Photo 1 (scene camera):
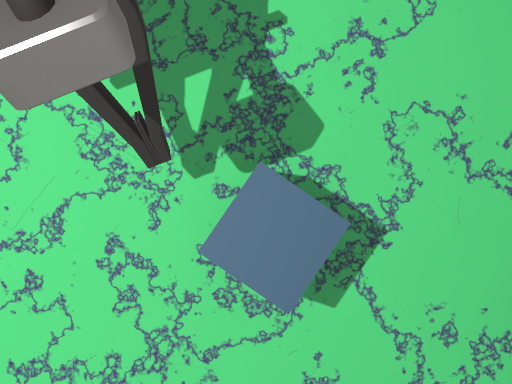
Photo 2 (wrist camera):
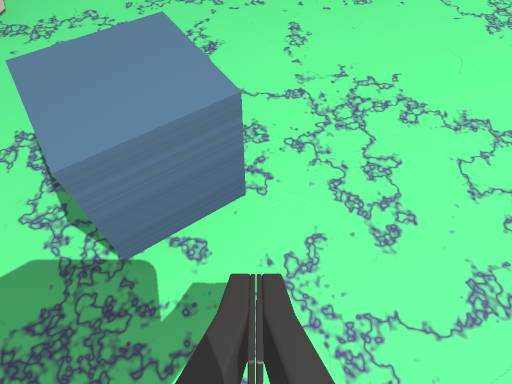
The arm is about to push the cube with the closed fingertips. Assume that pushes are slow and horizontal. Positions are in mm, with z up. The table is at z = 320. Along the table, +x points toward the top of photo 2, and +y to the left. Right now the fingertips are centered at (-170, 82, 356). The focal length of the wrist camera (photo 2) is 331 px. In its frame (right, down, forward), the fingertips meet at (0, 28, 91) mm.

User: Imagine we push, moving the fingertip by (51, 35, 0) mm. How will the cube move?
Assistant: It slides along with almost no turn.
